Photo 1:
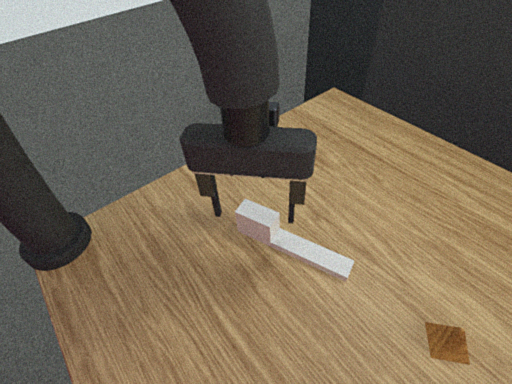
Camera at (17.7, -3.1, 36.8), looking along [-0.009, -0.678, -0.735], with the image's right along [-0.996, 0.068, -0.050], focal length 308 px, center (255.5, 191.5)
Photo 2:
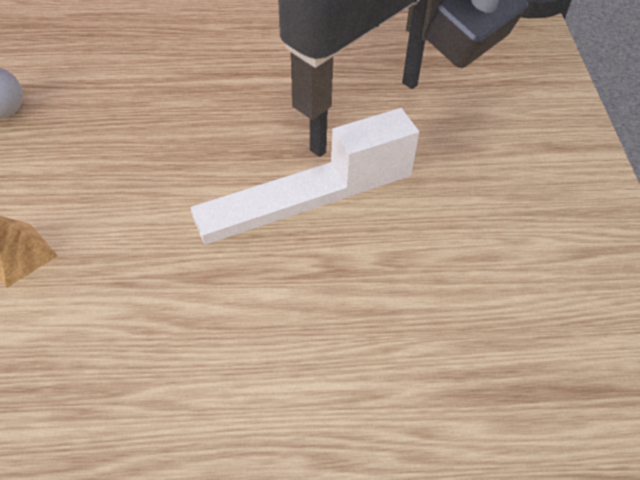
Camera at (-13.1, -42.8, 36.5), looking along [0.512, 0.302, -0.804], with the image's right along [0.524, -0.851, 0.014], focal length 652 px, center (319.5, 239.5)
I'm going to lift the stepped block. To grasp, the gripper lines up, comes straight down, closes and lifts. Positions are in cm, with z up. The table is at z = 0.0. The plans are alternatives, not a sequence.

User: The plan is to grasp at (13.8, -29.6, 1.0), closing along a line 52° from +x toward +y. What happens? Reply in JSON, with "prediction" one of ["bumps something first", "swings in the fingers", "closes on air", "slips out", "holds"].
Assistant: {"prediction": "holds"}

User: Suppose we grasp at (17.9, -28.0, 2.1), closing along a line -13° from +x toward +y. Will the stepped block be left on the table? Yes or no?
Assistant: Yes

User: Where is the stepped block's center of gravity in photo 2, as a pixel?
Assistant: (339, 169)

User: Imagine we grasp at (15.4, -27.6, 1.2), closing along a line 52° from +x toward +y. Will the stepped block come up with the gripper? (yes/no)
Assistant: yes

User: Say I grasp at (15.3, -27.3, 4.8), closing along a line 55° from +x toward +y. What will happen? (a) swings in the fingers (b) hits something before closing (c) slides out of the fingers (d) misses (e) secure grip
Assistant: d

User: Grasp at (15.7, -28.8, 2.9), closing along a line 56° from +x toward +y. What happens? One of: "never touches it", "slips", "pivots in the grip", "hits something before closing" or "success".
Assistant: success

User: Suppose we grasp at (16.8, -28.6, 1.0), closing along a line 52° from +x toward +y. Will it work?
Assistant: Yes.

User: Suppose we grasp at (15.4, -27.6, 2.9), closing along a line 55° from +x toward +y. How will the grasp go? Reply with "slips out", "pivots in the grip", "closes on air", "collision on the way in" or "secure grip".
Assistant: secure grip

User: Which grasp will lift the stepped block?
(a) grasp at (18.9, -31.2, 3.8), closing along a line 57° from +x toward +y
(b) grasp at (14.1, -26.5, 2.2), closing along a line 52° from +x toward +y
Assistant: (a)
